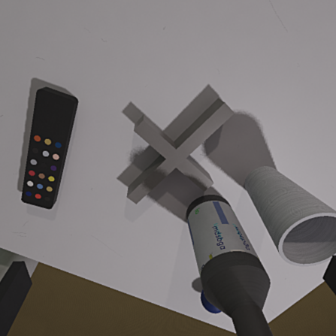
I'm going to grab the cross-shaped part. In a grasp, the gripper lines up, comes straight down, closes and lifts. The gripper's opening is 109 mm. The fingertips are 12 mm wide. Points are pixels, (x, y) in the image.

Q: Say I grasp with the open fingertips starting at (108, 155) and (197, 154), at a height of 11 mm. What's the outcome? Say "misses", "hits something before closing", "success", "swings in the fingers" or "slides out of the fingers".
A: success
